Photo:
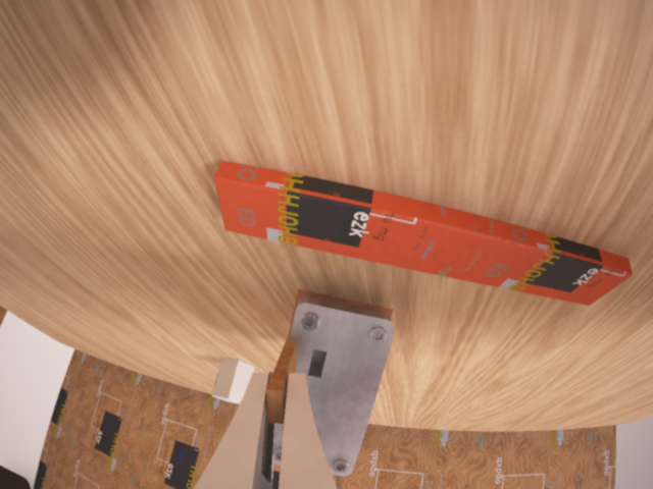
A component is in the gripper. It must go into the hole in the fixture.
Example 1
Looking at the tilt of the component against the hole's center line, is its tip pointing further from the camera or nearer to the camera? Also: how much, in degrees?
0°

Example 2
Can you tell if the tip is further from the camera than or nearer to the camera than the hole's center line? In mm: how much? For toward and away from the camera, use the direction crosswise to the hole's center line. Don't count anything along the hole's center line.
Nearer, 2.6 mm

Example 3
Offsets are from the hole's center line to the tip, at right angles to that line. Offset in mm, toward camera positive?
2.6 mm

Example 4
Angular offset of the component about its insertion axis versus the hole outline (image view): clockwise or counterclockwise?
counterclockwise

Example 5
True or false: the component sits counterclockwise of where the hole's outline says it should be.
True.

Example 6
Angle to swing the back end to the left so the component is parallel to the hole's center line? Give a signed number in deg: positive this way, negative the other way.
0

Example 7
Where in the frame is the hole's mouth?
(317, 363)

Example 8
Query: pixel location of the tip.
(291, 352)

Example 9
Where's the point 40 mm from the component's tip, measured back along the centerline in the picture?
(276, 404)

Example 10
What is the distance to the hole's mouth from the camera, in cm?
12.3 cm

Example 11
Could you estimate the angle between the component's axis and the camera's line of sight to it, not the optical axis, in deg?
19°

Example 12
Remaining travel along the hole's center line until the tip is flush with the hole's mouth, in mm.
0.1 mm

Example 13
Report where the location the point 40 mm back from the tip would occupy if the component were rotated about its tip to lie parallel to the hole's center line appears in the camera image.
(276, 404)

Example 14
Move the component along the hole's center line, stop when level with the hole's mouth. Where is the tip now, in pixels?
(291, 351)
